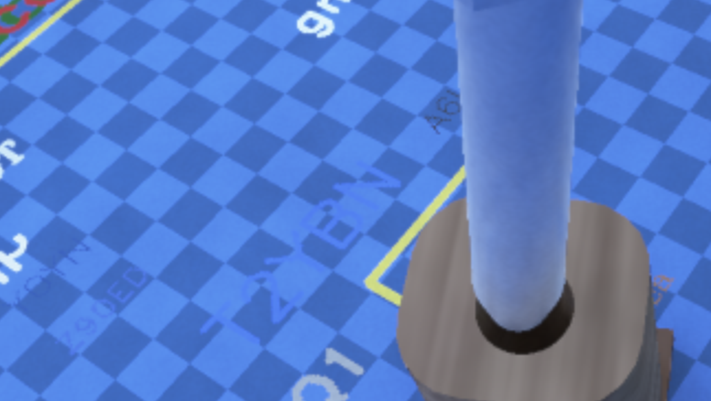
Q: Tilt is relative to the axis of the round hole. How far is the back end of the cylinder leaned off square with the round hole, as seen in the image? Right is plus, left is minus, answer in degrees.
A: 7°
